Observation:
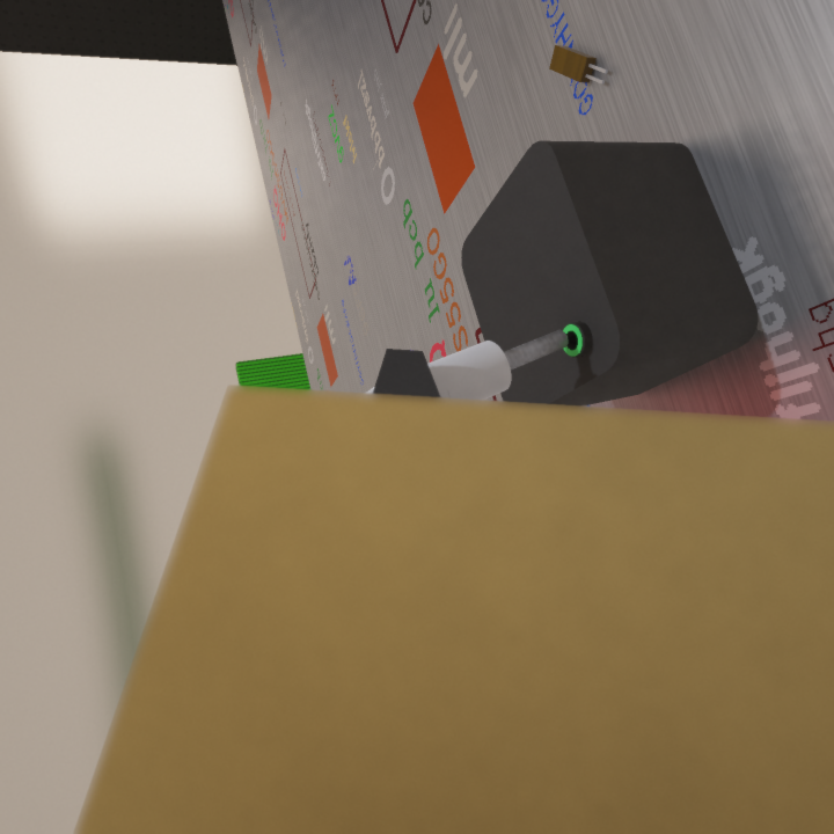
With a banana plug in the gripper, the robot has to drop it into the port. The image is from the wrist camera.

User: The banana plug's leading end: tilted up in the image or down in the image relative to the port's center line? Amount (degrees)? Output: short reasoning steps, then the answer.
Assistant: Leading end at [563, 337]
30 mm back along its center line: [444, 386]
If it were straight, that would be at [437, 356]
The difference has a component of 30.9 px down in the image
At about 5.17 px/mm, that's 30.9 / 5.17 = 6.0 mm
Its rear end leans asin(6.0 / 30) = 12° that way, so its leading end points up in the image
=> up, 12 deg
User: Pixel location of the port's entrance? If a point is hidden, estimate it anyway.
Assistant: [571, 340]
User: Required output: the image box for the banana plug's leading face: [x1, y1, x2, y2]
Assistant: [559, 331, 568, 344]
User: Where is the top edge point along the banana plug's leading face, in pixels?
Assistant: [561, 331]
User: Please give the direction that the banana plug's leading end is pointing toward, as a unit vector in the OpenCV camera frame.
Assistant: [0.86, -0.36, 0.35]
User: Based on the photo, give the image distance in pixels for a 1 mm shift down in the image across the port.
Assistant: 4.7
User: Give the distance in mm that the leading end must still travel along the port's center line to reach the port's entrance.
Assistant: 1.4 mm
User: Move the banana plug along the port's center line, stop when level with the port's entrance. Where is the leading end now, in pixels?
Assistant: [569, 337]
